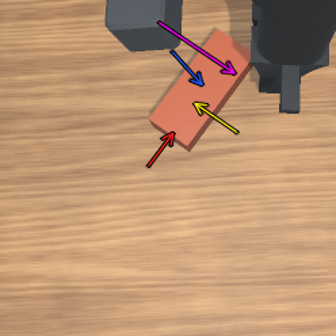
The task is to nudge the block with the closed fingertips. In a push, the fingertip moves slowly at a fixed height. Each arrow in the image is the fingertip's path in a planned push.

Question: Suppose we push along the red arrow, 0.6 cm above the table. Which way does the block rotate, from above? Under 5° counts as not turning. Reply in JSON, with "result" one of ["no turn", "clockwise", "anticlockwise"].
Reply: {"result": "no turn"}
